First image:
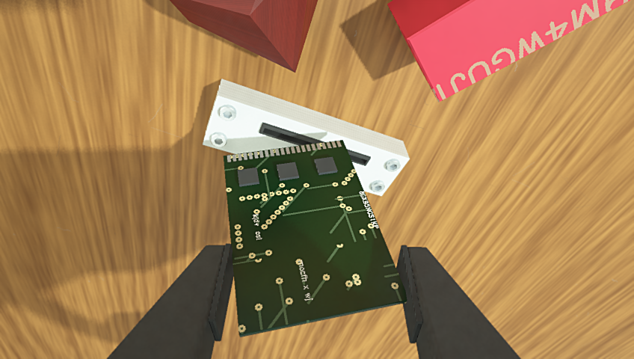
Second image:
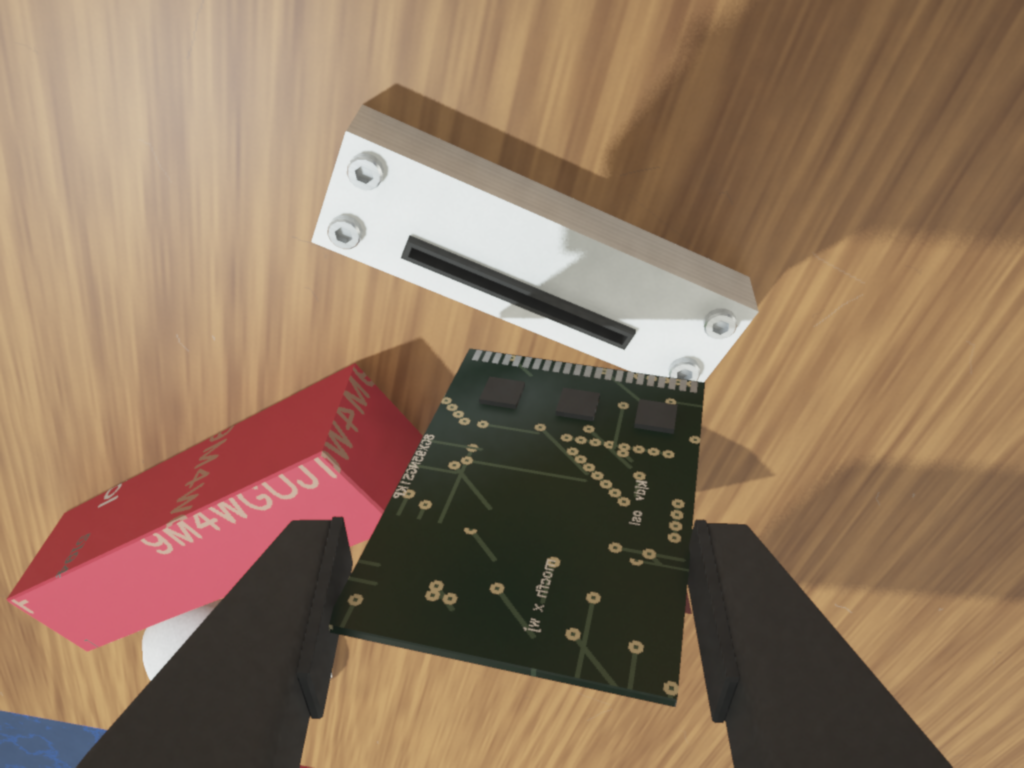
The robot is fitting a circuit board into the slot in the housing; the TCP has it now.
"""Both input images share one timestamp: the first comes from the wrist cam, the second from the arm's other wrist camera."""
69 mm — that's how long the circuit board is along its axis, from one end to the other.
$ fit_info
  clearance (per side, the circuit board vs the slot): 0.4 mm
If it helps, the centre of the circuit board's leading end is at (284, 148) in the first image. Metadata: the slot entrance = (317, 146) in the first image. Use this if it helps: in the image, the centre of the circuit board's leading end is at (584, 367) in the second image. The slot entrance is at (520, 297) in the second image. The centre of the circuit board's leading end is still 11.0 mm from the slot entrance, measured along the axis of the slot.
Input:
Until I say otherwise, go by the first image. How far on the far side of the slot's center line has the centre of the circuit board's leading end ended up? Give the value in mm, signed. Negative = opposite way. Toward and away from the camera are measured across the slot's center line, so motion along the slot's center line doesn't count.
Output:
-9
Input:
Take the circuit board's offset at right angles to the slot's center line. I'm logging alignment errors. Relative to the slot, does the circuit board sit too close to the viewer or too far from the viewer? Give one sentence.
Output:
It sits too close to the viewer.
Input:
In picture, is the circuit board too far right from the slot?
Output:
No
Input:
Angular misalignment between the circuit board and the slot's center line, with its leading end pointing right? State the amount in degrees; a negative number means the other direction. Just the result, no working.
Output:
-9
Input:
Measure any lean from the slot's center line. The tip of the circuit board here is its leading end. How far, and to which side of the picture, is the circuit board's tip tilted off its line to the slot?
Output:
9° to the left
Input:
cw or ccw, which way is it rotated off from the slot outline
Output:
ccw
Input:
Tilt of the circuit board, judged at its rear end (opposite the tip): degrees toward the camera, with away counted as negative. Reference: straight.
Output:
-4°
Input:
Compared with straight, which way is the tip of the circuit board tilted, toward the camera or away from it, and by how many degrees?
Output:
Toward the camera, 4°
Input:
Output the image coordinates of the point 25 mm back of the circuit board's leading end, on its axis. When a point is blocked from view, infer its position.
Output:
(296, 196)
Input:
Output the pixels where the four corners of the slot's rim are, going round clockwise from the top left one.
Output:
(264, 127), (367, 160), (364, 164), (262, 132)
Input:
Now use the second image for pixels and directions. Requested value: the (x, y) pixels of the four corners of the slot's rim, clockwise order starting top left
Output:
(411, 247), (627, 336), (622, 345), (407, 256)
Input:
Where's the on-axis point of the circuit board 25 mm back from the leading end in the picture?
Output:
(559, 448)
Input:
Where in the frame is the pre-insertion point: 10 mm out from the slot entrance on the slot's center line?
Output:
(516, 326)
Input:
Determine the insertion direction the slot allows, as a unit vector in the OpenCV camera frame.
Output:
[0.08, -0.63, 0.77]
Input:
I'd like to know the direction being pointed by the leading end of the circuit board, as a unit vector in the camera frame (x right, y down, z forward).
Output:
[0.23, -0.57, 0.79]
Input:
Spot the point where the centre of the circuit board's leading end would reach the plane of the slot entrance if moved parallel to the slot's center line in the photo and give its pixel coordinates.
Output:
(584, 334)
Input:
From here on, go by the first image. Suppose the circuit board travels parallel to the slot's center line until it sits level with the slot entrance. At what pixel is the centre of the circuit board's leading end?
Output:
(284, 131)
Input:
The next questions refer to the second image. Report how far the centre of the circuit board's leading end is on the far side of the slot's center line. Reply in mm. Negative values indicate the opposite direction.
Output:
8
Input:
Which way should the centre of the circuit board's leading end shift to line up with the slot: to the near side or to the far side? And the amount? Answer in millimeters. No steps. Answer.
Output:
8 mm to the near side
